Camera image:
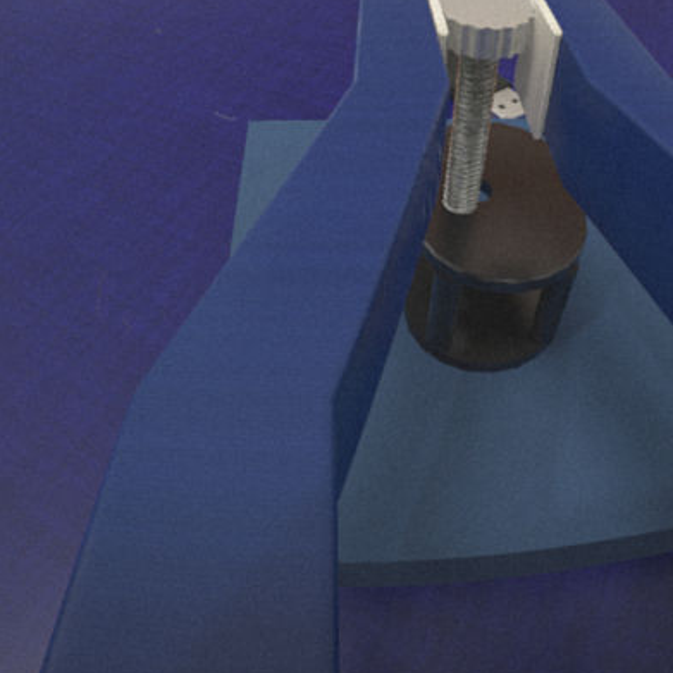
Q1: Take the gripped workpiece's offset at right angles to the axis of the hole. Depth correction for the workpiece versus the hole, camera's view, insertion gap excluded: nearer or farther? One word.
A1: farther
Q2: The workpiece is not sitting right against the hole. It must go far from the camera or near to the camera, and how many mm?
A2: Far from the camera, by 4.1 mm.
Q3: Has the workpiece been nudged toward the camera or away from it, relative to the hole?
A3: Toward it
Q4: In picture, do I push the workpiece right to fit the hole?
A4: Yes
